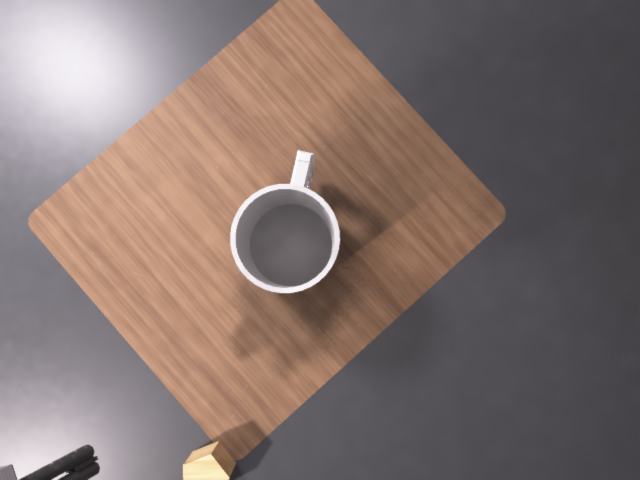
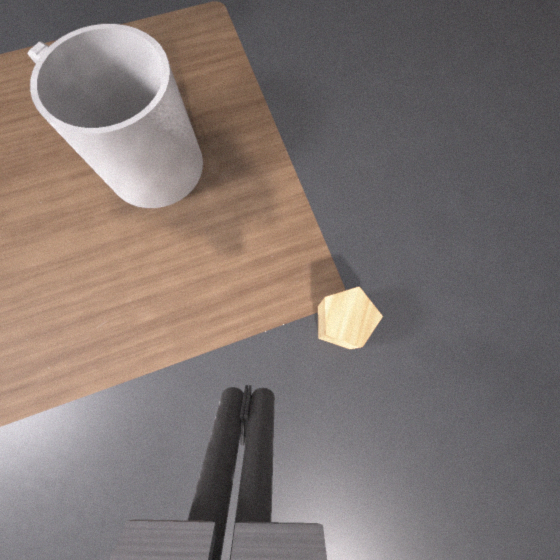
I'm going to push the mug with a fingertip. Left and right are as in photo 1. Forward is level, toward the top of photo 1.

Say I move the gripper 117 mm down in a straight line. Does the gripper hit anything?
Yes
